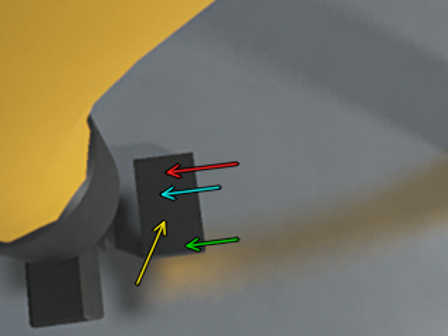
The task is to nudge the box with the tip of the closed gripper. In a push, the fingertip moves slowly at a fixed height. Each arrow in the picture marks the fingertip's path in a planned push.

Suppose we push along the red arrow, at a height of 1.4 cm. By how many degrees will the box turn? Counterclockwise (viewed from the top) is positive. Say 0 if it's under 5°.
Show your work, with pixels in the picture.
The push goes from (237, 163) to (167, 172).
In the picture, it goes mostly left.
The center of mass is at (169, 206).
The push's line passes above the center of mass.
Pushing left, above the center of mass, turns it counterclockwise.
Answer: 31
